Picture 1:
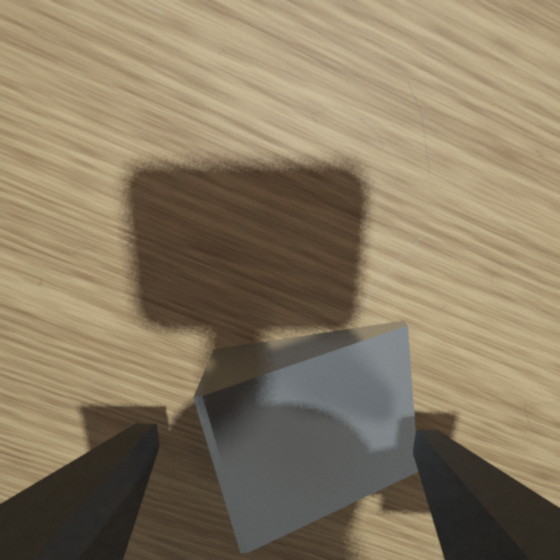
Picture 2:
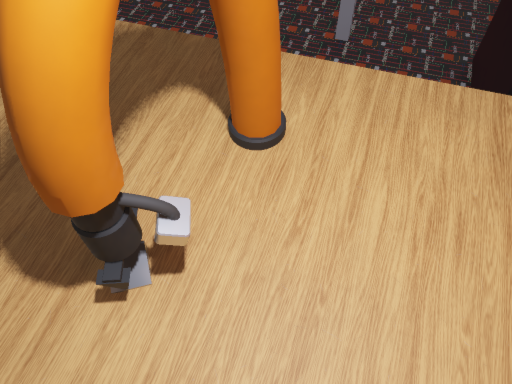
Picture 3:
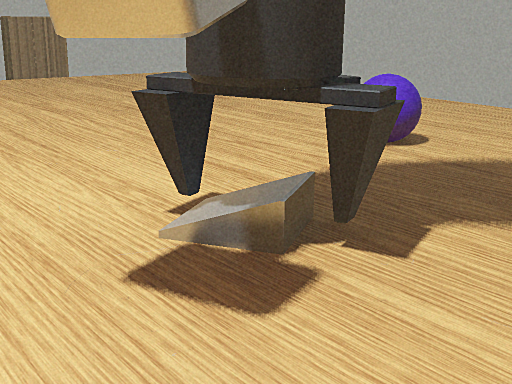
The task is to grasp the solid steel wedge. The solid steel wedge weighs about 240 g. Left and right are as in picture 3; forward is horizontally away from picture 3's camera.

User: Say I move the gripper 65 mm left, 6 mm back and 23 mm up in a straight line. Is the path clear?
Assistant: No.
